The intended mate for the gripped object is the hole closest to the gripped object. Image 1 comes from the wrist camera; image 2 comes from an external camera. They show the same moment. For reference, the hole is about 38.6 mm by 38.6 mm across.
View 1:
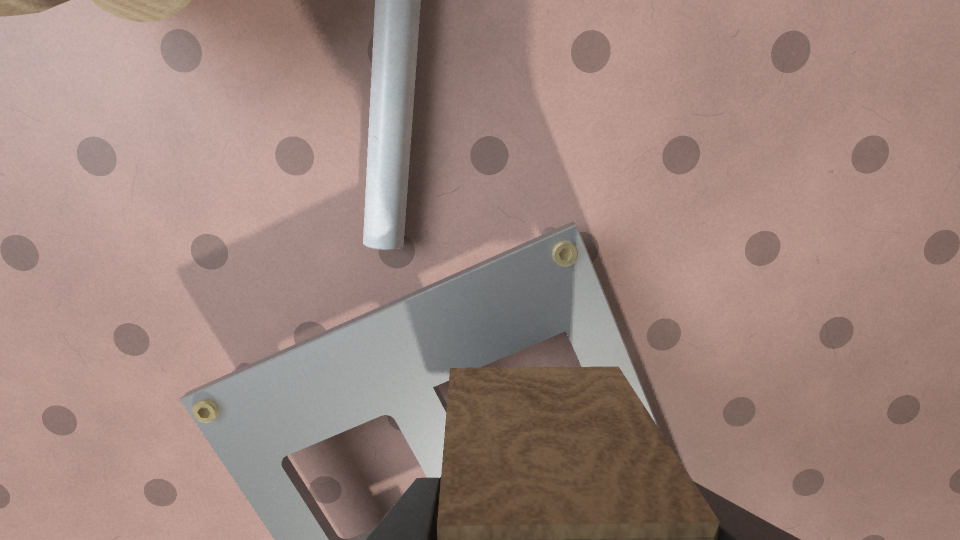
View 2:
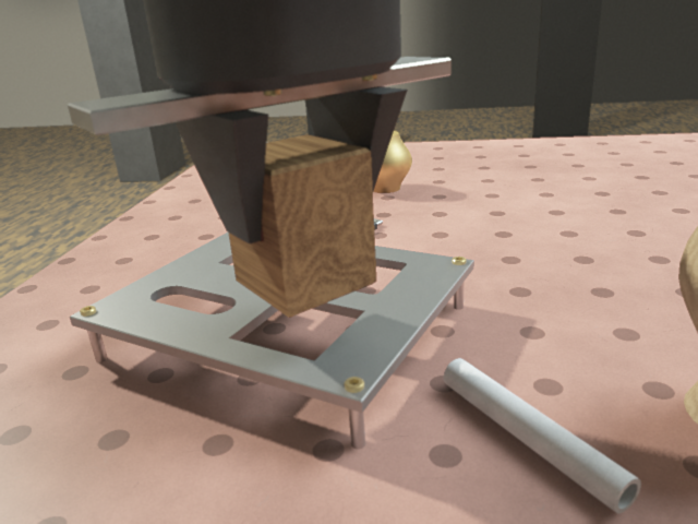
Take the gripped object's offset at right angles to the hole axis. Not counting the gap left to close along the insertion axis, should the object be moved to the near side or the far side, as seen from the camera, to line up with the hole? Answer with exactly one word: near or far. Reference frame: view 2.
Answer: far
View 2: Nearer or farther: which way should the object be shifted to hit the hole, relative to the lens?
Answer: Farther
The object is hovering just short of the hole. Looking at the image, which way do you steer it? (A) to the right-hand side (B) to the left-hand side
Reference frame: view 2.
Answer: B
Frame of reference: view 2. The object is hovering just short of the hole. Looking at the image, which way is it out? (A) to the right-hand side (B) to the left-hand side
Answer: A
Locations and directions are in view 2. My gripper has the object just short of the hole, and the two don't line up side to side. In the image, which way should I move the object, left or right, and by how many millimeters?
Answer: Left, 4.2 mm
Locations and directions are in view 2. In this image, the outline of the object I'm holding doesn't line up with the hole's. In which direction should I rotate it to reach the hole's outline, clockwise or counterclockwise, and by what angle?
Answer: Counterclockwise, 24°.
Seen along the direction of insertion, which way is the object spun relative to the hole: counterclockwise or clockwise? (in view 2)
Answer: It's spun clockwise.
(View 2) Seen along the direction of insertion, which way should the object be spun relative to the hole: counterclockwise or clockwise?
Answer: It should be spun counterclockwise.
